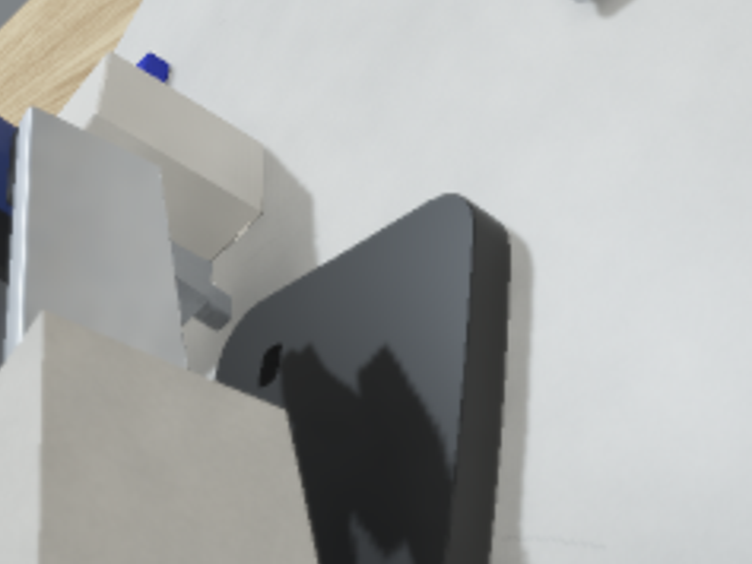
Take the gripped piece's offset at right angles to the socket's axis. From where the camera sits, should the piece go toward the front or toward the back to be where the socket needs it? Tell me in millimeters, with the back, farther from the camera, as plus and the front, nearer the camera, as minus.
-3.0 mm
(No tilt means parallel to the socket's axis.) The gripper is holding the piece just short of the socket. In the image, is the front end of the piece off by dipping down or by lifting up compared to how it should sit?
down
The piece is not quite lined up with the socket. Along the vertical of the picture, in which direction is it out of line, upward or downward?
Upward
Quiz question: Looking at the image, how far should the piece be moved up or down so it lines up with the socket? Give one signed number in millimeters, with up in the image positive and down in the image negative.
-3.7 mm
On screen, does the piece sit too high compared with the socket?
Yes
